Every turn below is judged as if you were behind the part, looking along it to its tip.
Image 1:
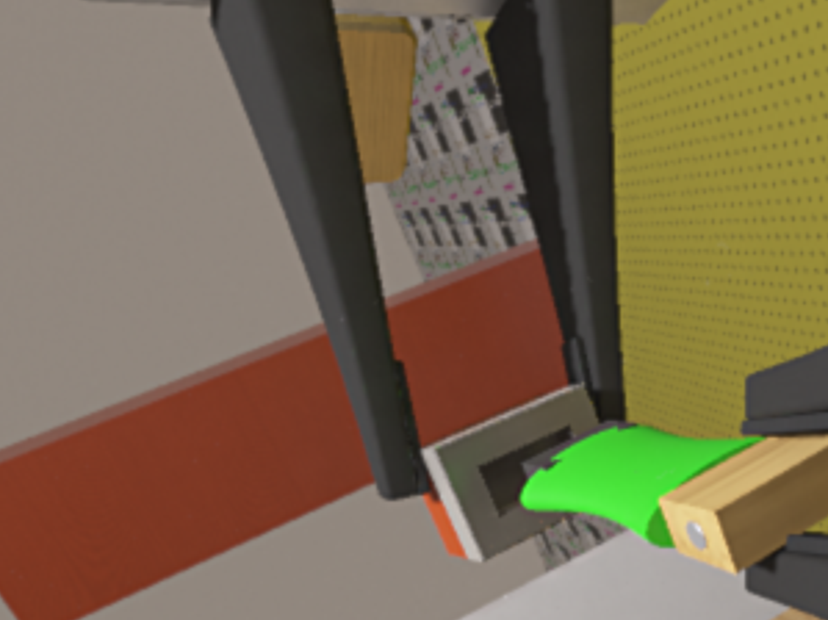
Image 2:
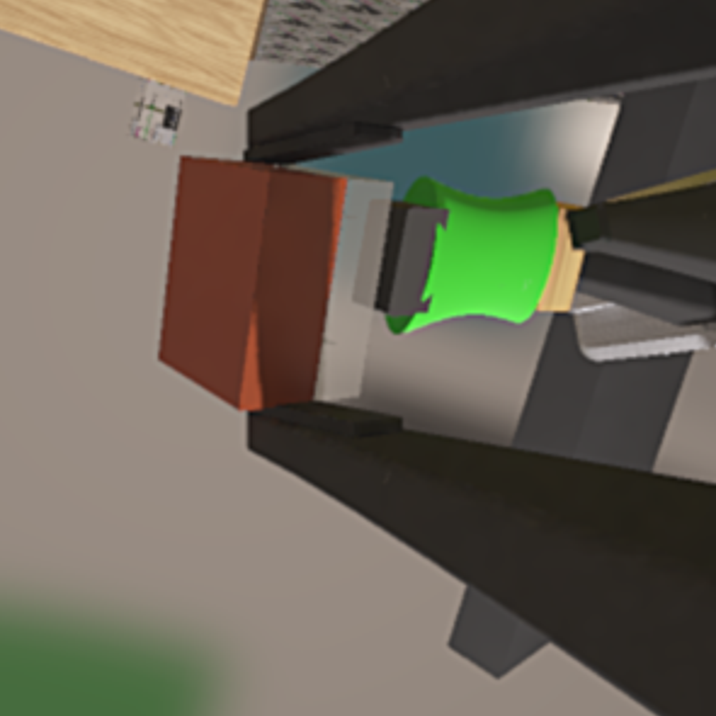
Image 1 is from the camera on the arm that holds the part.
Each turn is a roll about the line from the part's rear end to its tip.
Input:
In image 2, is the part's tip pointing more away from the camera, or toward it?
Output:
toward
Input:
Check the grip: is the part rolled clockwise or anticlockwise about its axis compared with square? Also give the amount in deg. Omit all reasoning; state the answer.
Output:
25.8 degrees anticlockwise
